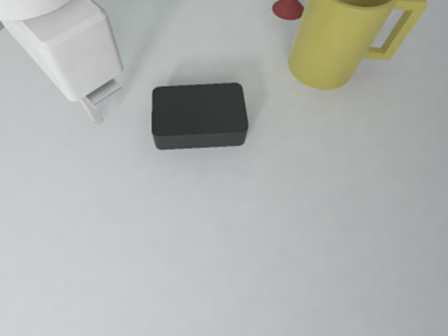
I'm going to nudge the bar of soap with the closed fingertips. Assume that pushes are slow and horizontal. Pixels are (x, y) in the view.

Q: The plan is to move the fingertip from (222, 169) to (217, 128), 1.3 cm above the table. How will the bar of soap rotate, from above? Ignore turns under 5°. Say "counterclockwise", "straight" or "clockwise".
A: counterclockwise
